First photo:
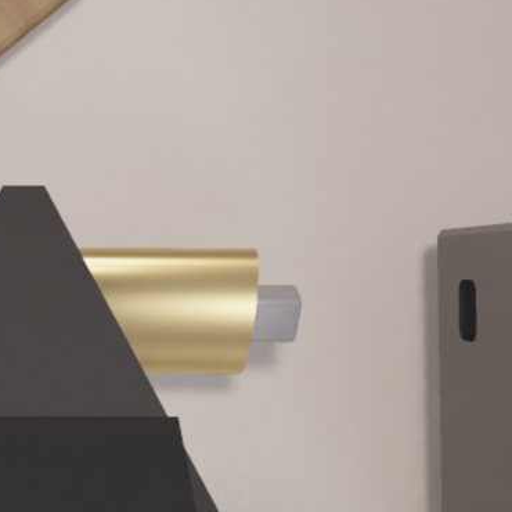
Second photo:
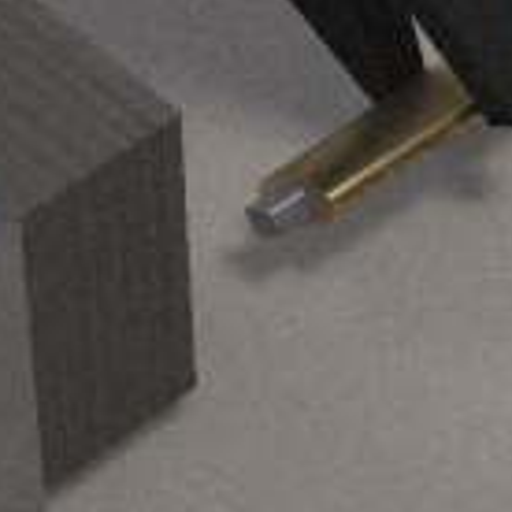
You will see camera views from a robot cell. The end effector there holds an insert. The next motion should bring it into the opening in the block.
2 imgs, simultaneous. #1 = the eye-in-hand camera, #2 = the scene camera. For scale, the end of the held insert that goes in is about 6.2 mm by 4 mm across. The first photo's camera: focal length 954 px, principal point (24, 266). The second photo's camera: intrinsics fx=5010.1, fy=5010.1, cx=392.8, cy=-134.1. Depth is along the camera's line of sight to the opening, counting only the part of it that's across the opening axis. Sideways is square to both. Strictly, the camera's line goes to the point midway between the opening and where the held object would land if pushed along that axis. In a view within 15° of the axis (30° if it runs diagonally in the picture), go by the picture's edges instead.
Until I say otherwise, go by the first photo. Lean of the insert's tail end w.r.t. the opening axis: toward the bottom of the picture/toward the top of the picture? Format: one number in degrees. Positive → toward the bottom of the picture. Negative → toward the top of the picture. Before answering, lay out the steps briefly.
Tip at (294, 313)
20 mm back along its center line: (119, 312)
If it were straight, that would be at (118, 316)
The difference has a component of 3.3 px toward the top of the picture
At about 8.73 px/mm, that's 3.3 / 8.73 = 0.4 mm
Its tail end leans asin(0.4 / 20) = 1° that way, so its tip points toward the bottom of the picture
=> -1
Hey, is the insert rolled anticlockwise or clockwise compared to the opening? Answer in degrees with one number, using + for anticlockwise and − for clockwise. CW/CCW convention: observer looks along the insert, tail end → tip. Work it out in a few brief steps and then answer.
Across its tip, its midline runs from (290, 335) to (298, 291)
Matched to the opening, that would run from (294, 340) to (294, 286)
So it's rolled about 33° clockwise
=> -33
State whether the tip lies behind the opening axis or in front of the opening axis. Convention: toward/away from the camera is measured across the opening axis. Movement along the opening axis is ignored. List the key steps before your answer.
The first photo: tip at (294, 313), opening at (467, 310)
The second photo: tip at (262, 223), opening at (145, 288)
Let g be the gap along the axis, d the offset away from the first photo's camera, and s the offset downward in the first photo
s ≈ 0.1 mm
In the first photo it looks 17.9 mm out along the axis: 0.92 g + 0.38 d = 17.9
In the second photo it looks 15.8 mm out along the axis: 0.91 g - 0.35 d - 0.23 s = 15.8
Solving: g = 18.4 mm, d = 2.6 mm
=> Behind
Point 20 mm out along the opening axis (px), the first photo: (285, 312)
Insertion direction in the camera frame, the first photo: [1.00, -0.02, -0.04]
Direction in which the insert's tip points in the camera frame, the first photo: [1.00, 0.01, -0.01]
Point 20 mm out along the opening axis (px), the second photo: (273, 203)
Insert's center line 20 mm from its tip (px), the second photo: (387, 138)
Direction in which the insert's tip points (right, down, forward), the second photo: [-0.75, 0.48, -0.47]
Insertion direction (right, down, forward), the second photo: [-0.73, 0.47, -0.50]
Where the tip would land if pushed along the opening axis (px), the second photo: (145, 301)
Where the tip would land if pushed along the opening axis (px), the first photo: (458, 311)
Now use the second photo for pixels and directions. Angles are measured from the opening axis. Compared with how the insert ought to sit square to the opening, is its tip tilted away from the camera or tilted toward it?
Away from the camera
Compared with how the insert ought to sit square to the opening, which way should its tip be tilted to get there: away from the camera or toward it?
Toward it
